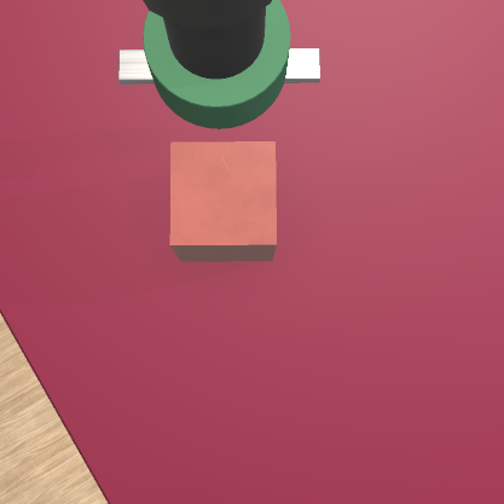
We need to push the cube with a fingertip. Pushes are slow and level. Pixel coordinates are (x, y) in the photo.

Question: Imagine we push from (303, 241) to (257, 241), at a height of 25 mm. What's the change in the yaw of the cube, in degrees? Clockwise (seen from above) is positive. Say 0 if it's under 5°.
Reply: 16

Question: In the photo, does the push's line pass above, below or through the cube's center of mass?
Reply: Below it

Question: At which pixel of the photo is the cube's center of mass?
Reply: (225, 205)

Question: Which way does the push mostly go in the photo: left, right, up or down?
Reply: left
